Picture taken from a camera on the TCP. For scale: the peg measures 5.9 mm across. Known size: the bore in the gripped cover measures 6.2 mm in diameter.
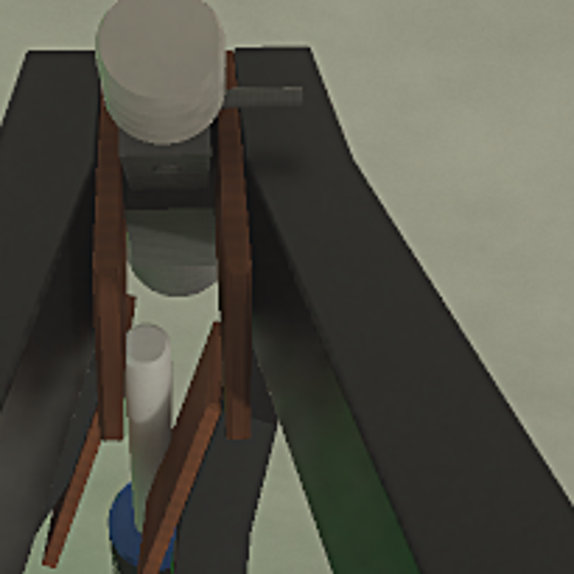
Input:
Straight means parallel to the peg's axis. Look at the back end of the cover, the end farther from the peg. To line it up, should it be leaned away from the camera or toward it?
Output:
Away
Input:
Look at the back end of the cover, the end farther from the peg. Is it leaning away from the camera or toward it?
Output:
Toward it
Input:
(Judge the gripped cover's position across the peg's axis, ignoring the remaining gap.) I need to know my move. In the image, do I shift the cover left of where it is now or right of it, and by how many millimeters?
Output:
Left of it, 3.9 mm
